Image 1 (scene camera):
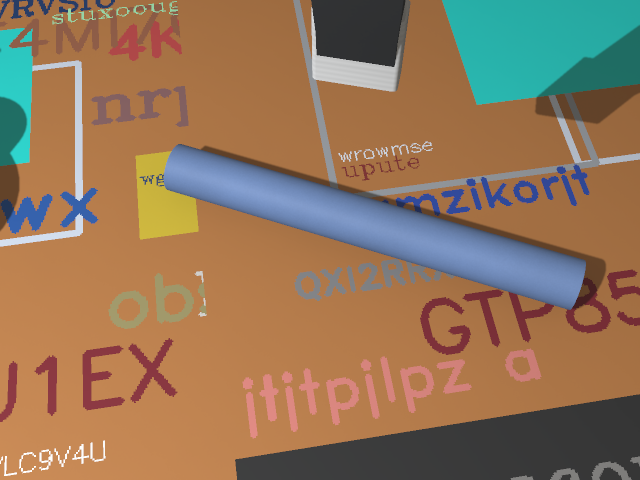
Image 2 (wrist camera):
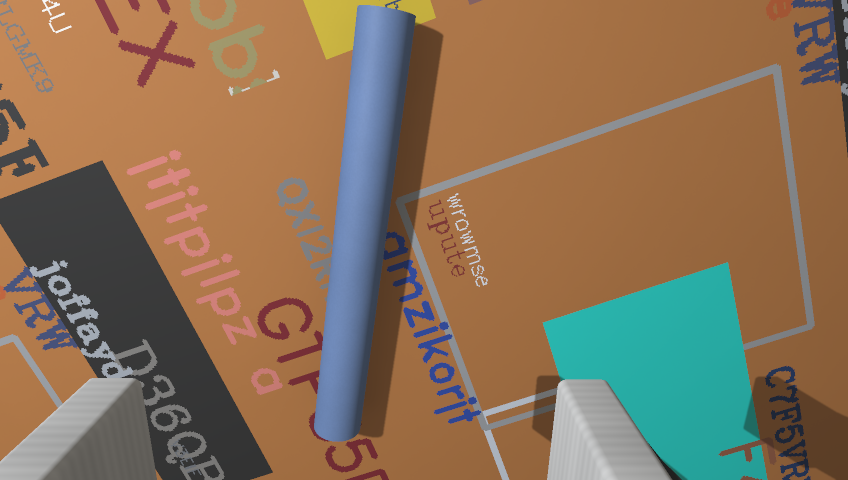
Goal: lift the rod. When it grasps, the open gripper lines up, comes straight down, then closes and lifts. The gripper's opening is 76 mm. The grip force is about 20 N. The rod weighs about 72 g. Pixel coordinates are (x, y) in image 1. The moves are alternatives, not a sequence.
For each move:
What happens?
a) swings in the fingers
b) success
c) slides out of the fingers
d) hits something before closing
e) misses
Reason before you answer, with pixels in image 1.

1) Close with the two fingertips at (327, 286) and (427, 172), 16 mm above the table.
Way in: clear.
The fingers overlap it by 7 mm from their tips.
They meet a corner or a slope.
That's too steep for friction to hold.
Answer: c

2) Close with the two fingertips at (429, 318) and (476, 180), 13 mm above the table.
Way in: clear.
The fingers overlap it by 10 mm from their tips.
Width at the pads: 22 mm
Once gripped, the pads press on it about 10° from head-on.
Weight: about 72 g
Center of mass: (366, 223), 41 mm horizontally from the middle of where it's gripped
The pads can hold that.
Answer: b

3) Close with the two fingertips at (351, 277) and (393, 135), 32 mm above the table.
Way in: clear.
Between the pads: nothing. They close 9 mm short of it.
Answer: e
